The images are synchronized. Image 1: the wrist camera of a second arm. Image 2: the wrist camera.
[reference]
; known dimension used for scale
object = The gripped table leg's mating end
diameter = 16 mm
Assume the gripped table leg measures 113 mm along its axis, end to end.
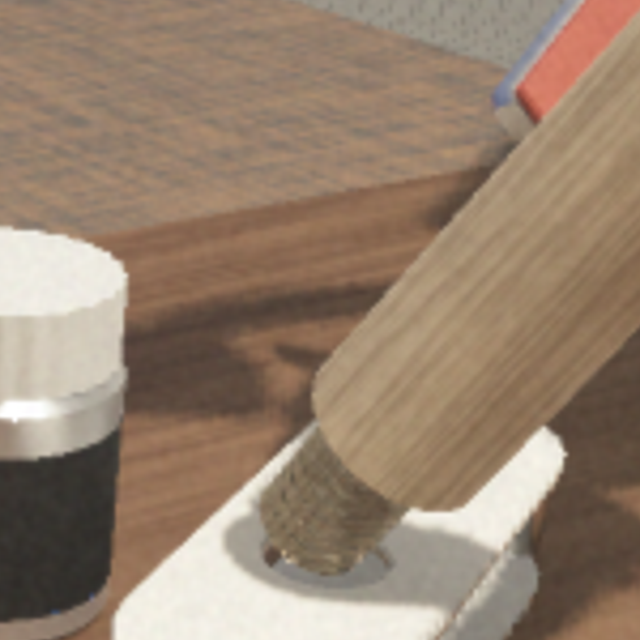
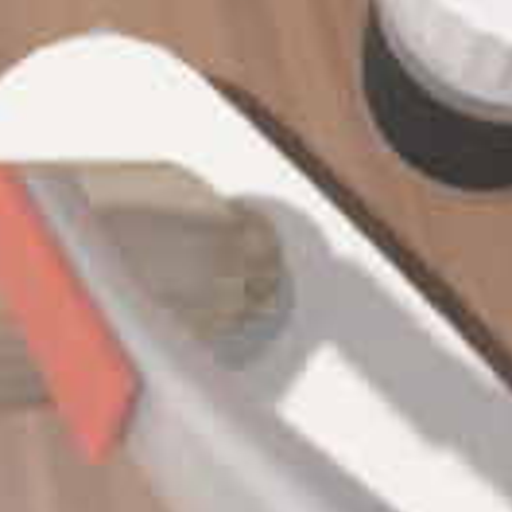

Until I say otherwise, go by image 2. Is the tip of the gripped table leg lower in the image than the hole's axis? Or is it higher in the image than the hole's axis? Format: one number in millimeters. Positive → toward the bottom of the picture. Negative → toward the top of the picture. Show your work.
Tip at x=230, y=265, hole at x=224, y=297
Gap along the axis ≈ 3.9 mm
Pushed straight in, it lands at x=230, y=274
Its miss has a component of 21.4 px toward the top of the picture
Scale that way ≈ 8.04 px/mm
Offset = 21.4 / 8.04 = 2.7 mm
Answer: -2.7

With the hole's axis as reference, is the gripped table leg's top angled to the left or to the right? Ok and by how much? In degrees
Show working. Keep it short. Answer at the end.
Tip at x=230, y=265
10 mm back along its center line: x=192, y=269
If it were straight, that would be at x=231, y=242
The difference has a component of 43.0 px to the left
At about 8.69 px/mm, that's 43.0 / 8.69 = 4.9 mm
Its top leans asin(4.9 / 10) = 29° that way, so its tip points to the right
Answer: left, 29°

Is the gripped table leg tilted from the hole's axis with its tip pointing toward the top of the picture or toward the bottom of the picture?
up

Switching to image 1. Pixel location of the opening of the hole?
x=326, y=555

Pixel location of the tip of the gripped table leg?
x=308, y=529

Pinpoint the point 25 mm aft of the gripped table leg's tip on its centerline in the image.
x=417, y=410

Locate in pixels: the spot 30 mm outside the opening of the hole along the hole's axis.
x=357, y=343

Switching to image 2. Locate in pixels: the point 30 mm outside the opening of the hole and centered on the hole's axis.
x=225, y=226

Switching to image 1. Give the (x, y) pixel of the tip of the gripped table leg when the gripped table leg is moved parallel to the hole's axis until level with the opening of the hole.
x=304, y=555
